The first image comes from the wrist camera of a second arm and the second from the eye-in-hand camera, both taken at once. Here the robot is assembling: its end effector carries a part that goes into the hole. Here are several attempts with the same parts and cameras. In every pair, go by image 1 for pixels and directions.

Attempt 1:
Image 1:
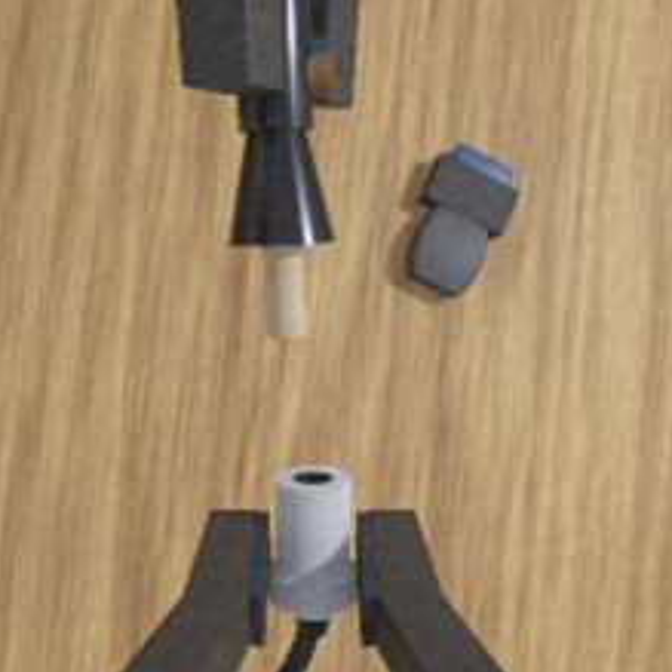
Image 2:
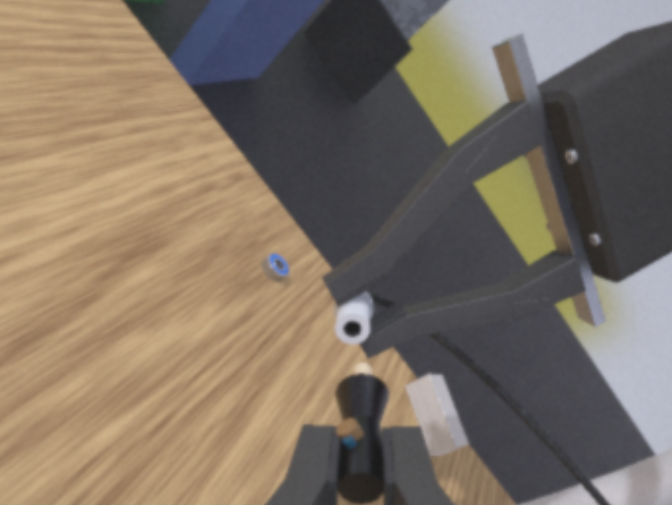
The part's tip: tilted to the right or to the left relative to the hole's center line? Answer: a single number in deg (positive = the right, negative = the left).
+2

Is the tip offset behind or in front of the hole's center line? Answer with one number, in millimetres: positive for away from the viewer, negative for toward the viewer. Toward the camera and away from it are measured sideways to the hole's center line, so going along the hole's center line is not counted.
-2.2

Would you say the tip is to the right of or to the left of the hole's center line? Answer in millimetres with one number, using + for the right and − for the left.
-4.3

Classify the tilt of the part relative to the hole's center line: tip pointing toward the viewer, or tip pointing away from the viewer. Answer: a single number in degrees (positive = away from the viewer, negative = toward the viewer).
-1
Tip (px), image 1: [286, 335]
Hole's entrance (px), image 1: [312, 477]
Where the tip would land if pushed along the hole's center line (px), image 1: [287, 482]

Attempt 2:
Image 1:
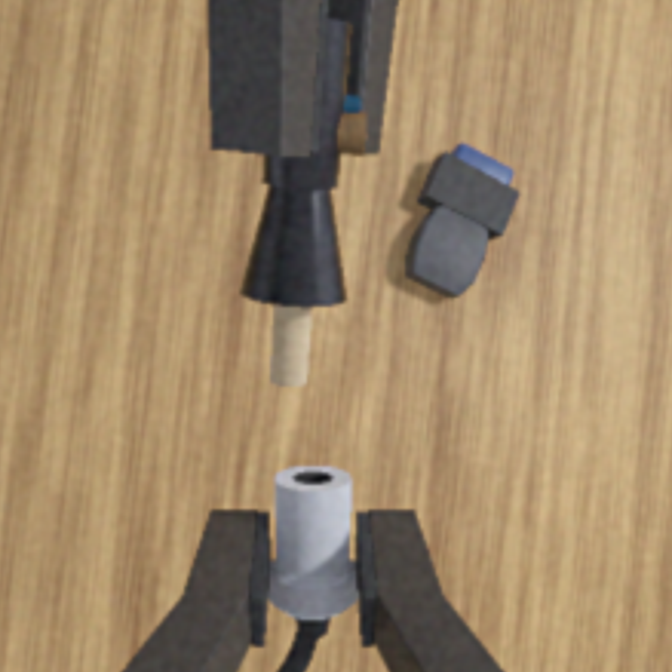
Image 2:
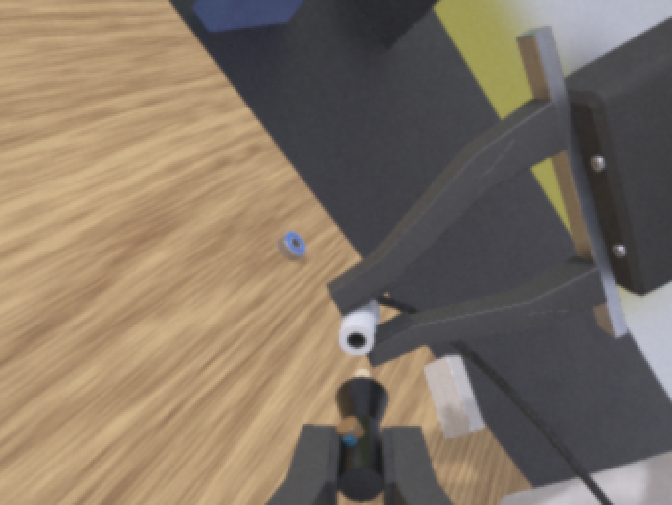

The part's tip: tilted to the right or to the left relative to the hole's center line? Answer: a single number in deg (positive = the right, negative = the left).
-4

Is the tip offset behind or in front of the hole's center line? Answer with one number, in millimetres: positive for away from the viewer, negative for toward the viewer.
-1.6

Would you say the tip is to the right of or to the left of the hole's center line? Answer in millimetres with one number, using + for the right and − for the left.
-4.2

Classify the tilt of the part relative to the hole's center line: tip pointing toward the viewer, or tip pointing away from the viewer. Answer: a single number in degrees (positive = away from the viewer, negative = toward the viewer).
+6
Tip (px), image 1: [288, 381]
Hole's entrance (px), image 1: [312, 477]
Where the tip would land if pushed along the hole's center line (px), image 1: [289, 481]

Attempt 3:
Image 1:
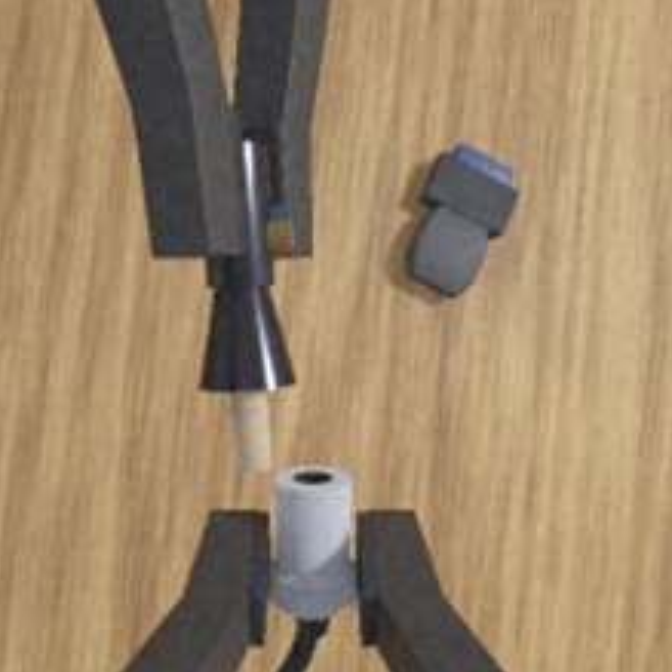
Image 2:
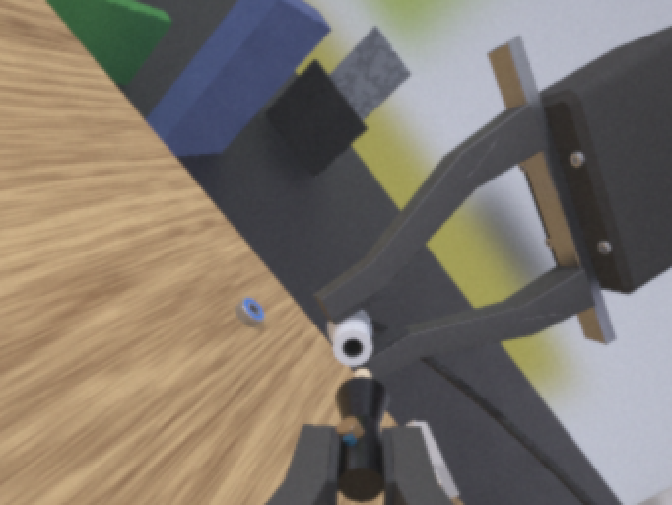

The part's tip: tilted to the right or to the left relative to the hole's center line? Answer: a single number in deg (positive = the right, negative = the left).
+3

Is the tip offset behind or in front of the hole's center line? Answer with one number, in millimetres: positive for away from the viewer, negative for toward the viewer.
+2.0

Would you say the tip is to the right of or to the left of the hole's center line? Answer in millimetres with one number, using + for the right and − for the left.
-10.3

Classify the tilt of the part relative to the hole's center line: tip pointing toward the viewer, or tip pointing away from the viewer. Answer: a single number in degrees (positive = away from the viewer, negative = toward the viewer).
-7
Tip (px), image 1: [254, 468]
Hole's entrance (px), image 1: [312, 477]
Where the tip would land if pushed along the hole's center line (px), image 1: [254, 474]

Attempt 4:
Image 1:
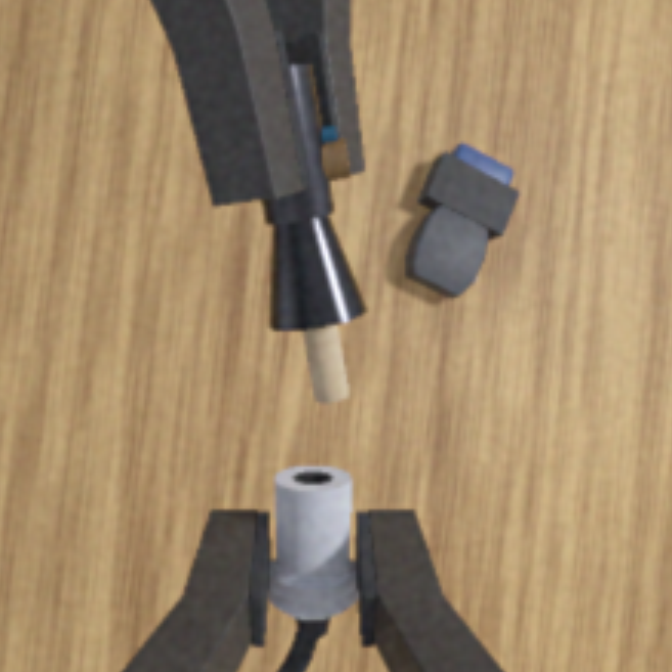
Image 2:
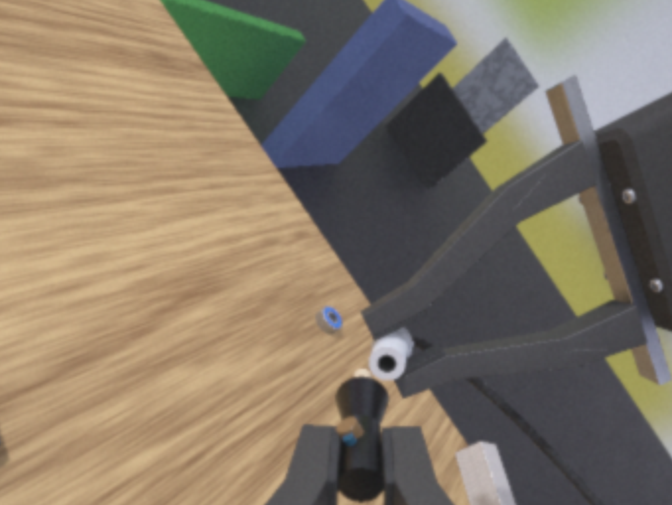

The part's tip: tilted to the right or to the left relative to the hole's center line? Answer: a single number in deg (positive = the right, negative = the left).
+10

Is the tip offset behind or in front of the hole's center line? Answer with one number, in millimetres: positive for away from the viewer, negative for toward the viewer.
+6.5

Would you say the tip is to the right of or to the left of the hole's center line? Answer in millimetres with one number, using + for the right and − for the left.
+3.3

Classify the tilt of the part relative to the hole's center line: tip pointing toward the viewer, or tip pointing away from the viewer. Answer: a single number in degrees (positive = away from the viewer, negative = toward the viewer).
+4
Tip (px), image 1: [331, 397]
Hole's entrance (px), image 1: [312, 477]
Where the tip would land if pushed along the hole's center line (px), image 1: [331, 466]

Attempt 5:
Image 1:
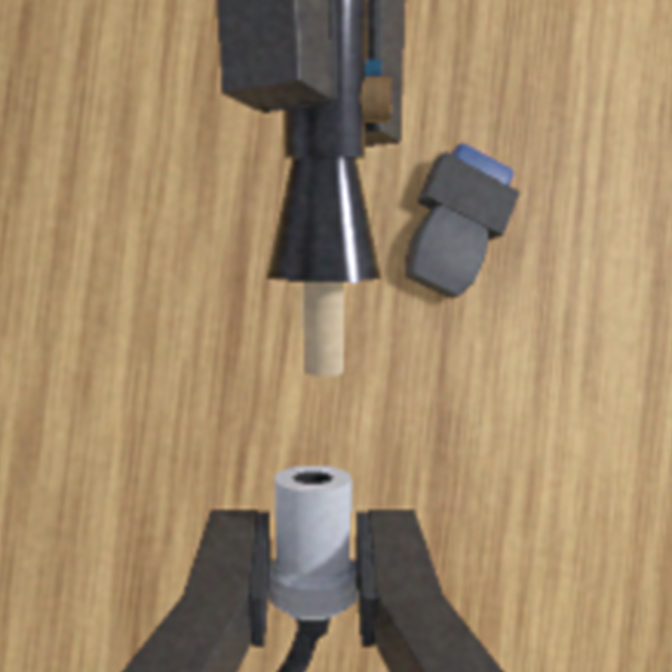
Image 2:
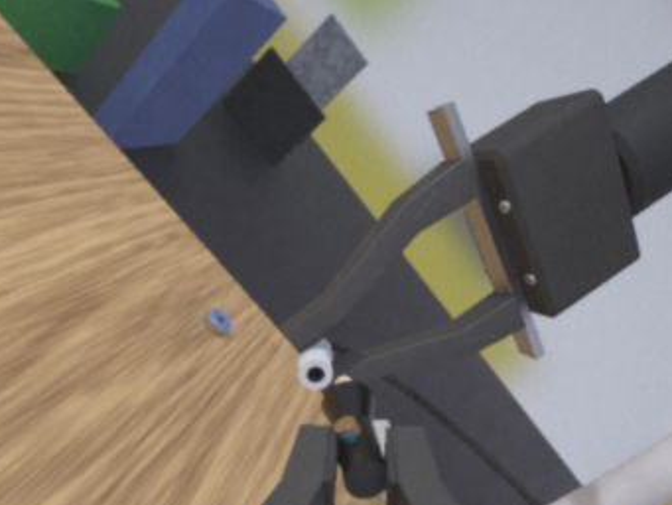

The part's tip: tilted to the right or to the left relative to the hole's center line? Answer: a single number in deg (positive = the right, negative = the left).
0

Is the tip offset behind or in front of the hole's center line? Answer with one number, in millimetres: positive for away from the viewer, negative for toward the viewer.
-10.4

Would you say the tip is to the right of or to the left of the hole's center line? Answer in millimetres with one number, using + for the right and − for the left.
+1.7

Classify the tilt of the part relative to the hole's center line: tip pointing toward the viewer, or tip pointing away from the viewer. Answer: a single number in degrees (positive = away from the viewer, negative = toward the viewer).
0
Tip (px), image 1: [323, 372]
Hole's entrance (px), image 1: [312, 477]
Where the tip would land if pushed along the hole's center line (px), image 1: [322, 499]

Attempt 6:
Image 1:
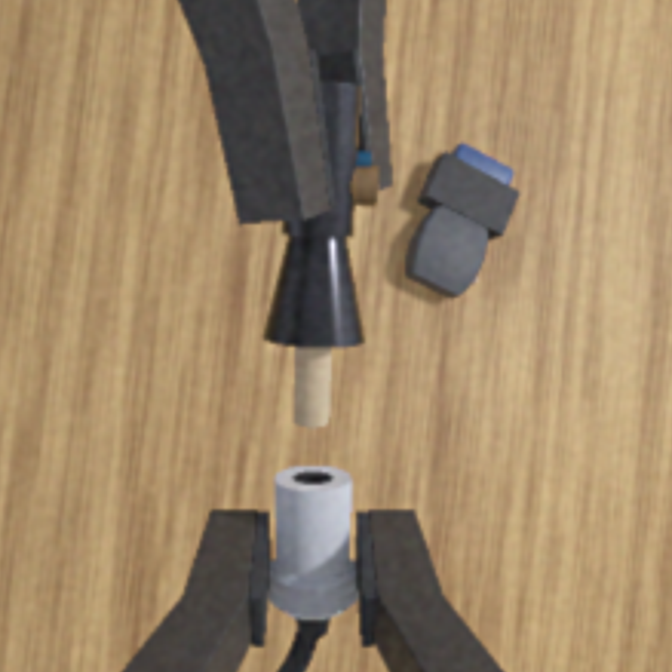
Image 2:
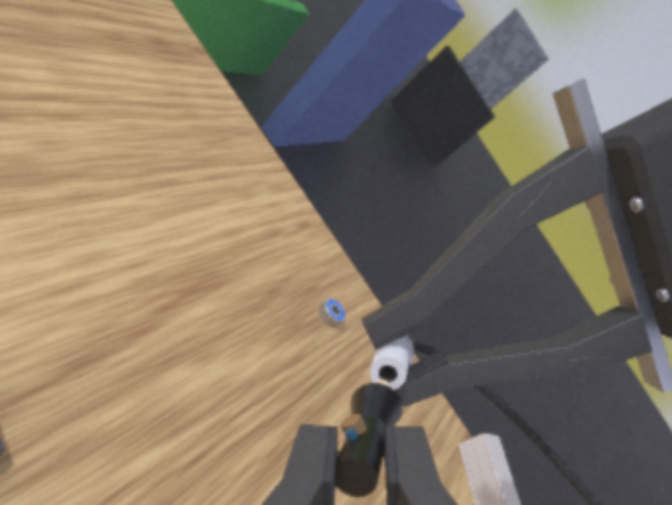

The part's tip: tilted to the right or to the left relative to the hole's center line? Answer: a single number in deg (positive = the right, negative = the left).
-2

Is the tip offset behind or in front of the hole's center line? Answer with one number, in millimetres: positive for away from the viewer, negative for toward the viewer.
+1.3

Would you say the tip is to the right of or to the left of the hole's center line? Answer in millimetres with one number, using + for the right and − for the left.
-0.4

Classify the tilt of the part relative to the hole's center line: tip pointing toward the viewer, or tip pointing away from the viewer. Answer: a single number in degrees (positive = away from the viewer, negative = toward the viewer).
+1
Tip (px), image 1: [310, 422]
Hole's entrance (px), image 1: [312, 477]
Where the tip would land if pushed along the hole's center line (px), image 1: [310, 475]
